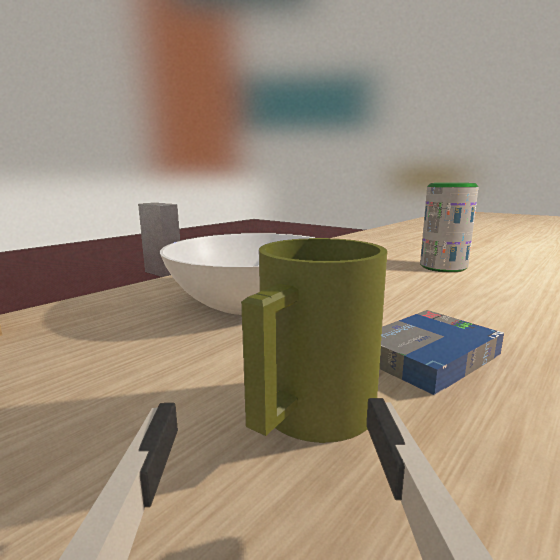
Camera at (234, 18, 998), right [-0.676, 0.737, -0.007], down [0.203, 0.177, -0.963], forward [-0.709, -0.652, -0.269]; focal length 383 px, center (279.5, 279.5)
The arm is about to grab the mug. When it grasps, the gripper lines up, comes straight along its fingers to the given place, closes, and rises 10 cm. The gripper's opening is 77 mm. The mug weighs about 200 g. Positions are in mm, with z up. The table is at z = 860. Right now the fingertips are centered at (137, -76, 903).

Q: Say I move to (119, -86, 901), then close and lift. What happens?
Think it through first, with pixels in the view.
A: Open fingertips: (199, 393) and (368, 389)
Their height above the table: 41 mm
Way in: clear.
The fingers overlap it by 3 mm from their tips.
They only catch its edge, so the first finger pushes it aside.
Answer: A finger catches its edge, and pushes it aside.
